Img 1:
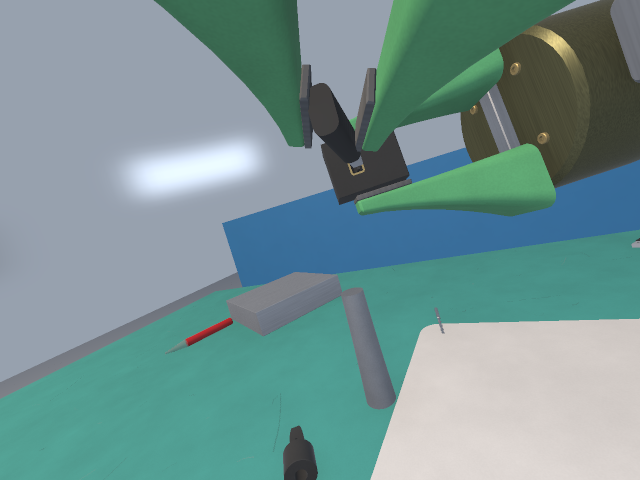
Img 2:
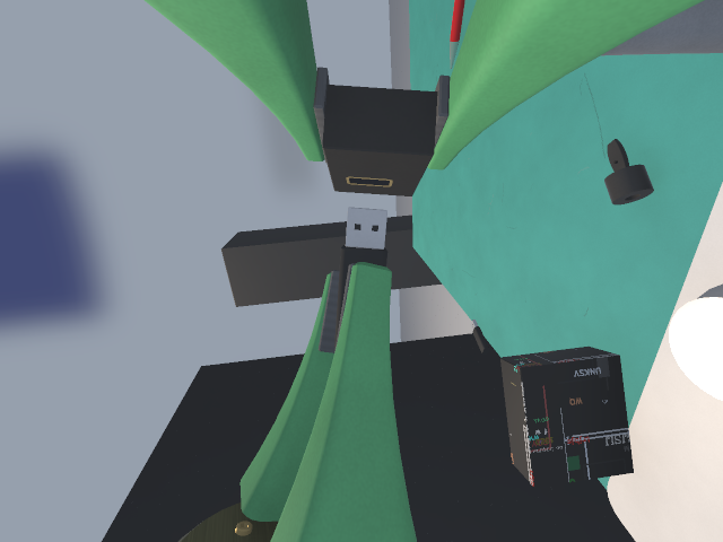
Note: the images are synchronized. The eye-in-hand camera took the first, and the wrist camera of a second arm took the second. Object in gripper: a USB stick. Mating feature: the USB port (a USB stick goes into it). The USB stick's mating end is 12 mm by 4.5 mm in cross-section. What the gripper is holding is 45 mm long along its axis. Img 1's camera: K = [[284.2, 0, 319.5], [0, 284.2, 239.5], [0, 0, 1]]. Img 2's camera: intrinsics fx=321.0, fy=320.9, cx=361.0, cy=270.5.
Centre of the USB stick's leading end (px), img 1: (354, 153)
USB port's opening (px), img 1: (353, 159)
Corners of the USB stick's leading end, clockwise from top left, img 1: (345, 141), (355, 137), (363, 164), (353, 168)
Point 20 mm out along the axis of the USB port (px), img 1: (356, 142)
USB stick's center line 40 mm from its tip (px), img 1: (327, 116)
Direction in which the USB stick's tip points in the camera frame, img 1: [0.32, -0.02, 0.95]
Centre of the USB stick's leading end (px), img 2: (367, 208)
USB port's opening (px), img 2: (369, 181)
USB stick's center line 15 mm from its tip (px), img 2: (363, 256)
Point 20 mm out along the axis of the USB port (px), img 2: (364, 246)
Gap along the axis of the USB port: 8.3 mm
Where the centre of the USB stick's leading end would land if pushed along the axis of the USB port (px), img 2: (369, 181)
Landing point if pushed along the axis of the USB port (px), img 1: (353, 159)
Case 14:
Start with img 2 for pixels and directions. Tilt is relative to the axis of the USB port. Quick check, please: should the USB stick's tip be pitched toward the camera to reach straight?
No
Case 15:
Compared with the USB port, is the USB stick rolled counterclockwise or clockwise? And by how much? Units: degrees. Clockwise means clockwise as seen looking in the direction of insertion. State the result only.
Clockwise, 3 degrees
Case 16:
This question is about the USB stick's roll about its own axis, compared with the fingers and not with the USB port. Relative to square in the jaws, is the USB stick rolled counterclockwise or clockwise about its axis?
Counterclockwise
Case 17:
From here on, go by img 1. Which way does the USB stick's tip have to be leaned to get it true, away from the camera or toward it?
Toward
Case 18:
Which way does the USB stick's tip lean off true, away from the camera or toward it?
Away
